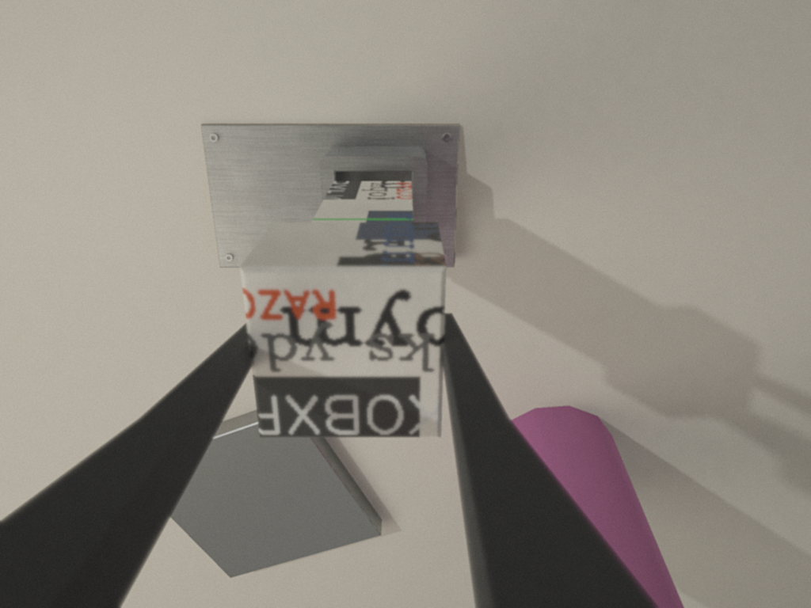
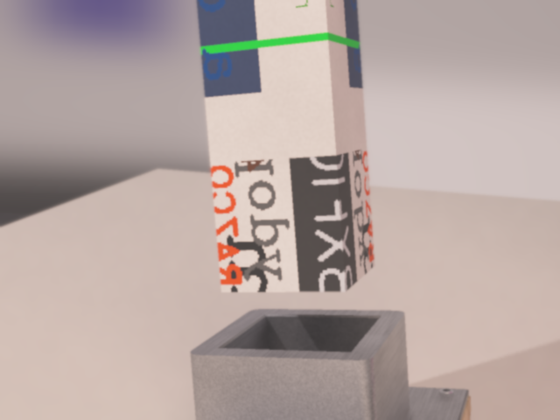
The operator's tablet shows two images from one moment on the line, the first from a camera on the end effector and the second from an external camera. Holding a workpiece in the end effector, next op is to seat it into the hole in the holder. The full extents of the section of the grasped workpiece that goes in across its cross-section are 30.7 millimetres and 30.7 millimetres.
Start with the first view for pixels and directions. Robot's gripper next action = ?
It's lined up and straight, so guide it straight in.
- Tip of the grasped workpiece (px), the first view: (373, 219)
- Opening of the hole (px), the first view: (374, 209)
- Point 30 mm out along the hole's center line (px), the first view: (370, 229)
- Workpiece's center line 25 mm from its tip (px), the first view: (369, 237)
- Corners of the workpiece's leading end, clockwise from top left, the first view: (333, 181), (411, 181), (410, 255), (337, 255)
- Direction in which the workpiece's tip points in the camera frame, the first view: [0.00, -0.39, 0.92]
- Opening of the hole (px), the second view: (303, 331)
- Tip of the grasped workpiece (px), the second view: (301, 278)
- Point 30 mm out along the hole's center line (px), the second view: (295, 213)
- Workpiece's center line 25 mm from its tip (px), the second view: (294, 179)
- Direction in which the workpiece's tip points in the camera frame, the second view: [0.08, 0.99, 0.10]
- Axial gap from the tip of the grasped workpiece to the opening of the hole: 13.5 mm
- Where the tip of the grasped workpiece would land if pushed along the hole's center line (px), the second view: (305, 330)
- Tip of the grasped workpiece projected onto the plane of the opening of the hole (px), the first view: (374, 210)
